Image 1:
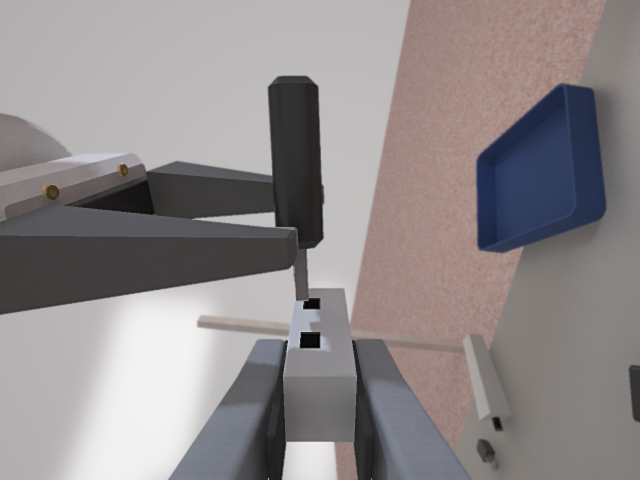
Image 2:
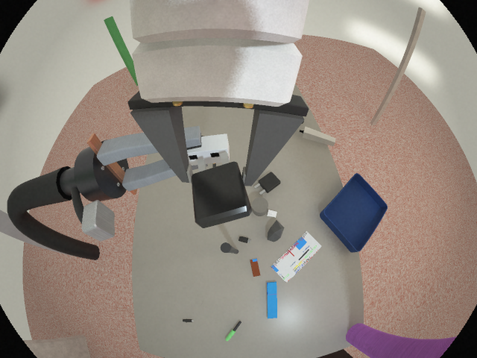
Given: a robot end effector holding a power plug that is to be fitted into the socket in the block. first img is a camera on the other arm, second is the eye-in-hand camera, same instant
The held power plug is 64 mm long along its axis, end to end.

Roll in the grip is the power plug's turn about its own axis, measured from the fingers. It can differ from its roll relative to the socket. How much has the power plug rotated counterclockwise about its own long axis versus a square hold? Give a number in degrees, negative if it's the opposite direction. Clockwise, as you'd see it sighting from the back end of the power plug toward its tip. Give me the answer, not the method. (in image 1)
+15
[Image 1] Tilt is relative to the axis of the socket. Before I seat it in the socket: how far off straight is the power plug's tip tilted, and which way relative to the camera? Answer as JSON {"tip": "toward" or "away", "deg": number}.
{"tip": "toward", "deg": 10}
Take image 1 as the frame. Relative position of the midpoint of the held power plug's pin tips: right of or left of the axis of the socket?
left
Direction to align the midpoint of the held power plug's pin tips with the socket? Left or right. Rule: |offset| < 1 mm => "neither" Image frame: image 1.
right
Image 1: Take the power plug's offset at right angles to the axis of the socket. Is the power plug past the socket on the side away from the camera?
Yes
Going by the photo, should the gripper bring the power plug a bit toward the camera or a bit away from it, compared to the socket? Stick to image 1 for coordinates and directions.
A bit toward the camera, 9.8 mm.
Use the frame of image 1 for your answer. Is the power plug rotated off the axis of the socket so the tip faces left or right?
right
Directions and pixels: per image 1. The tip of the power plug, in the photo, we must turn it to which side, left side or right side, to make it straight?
left
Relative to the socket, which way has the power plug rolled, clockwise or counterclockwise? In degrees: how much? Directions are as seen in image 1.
6° counterclockwise
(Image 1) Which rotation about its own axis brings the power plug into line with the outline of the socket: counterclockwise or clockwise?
clockwise
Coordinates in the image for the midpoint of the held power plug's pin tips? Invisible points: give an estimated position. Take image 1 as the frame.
[300, 288]
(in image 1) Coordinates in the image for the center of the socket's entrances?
[311, 320]
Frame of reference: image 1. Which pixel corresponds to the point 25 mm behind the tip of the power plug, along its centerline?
[297, 216]
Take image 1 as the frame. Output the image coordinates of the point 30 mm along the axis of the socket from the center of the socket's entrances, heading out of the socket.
[310, 231]
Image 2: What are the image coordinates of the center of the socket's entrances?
[203, 156]
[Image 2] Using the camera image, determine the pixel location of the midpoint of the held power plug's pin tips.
[212, 157]
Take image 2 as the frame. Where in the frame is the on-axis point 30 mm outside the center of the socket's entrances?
[201, 181]
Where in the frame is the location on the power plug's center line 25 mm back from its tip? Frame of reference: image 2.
[216, 177]
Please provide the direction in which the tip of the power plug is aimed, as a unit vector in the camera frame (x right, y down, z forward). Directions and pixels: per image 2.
[-0.22, -0.76, 0.60]
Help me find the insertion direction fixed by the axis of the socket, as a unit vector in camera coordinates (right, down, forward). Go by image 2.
[-0.05, -0.81, 0.58]
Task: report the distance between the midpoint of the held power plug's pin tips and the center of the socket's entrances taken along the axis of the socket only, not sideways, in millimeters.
6.5
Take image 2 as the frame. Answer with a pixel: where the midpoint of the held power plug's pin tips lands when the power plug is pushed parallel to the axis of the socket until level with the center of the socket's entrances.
[212, 152]
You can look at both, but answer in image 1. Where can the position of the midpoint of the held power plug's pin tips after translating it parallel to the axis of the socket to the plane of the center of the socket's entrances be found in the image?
[300, 305]
